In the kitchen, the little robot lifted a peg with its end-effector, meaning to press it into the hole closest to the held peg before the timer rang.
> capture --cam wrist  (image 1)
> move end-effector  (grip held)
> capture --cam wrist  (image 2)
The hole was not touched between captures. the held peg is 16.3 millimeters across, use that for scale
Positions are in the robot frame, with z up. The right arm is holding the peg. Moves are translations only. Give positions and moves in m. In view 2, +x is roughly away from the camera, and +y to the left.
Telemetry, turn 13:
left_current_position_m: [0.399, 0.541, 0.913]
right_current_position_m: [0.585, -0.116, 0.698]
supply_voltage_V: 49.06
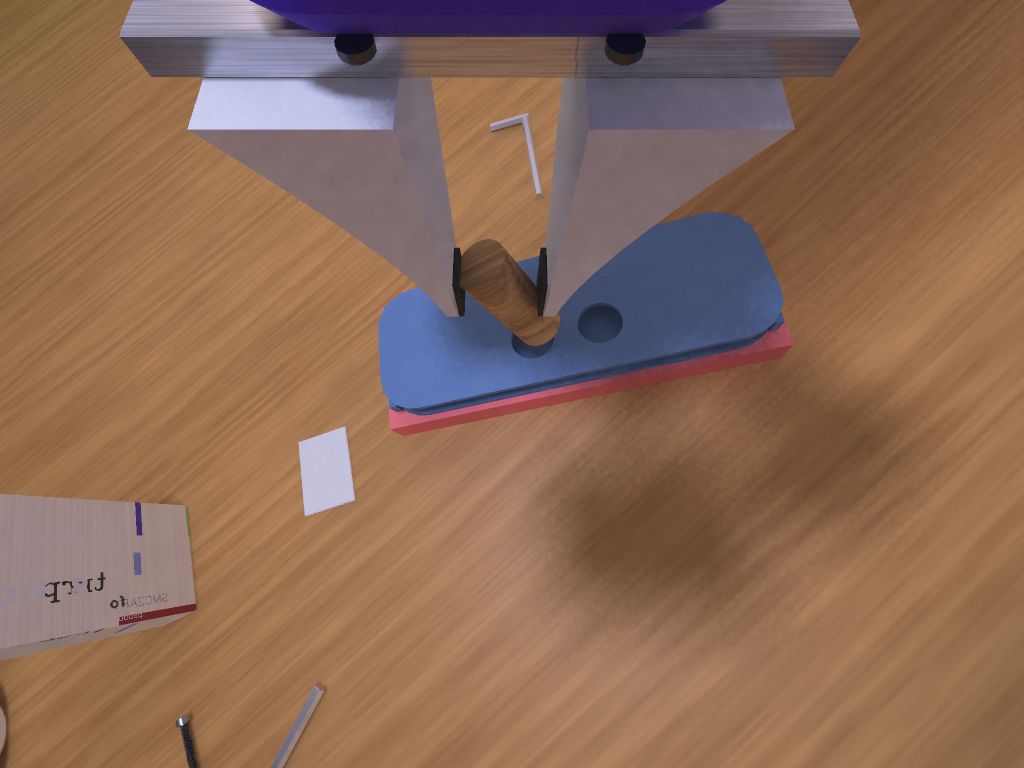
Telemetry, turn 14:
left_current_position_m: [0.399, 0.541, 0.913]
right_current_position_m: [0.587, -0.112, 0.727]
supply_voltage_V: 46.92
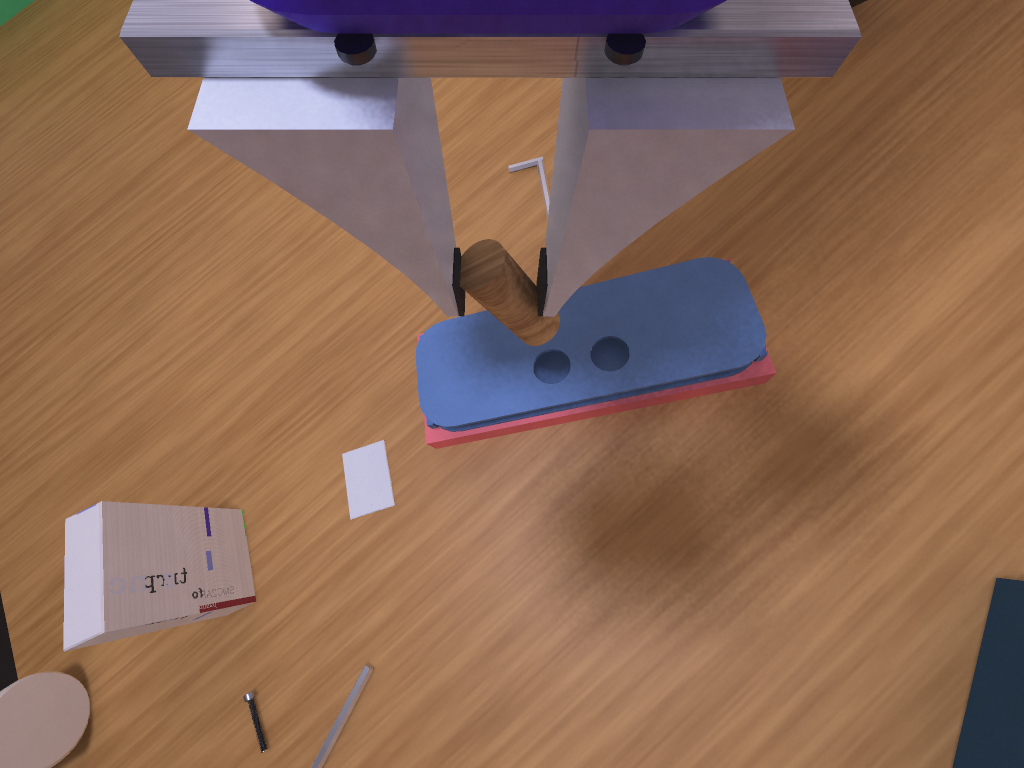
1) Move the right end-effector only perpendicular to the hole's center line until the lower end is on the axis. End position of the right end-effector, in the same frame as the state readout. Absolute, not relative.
[0.587, -0.112, 0.727]

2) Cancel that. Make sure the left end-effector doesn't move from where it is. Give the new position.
[0.399, 0.541, 0.913]
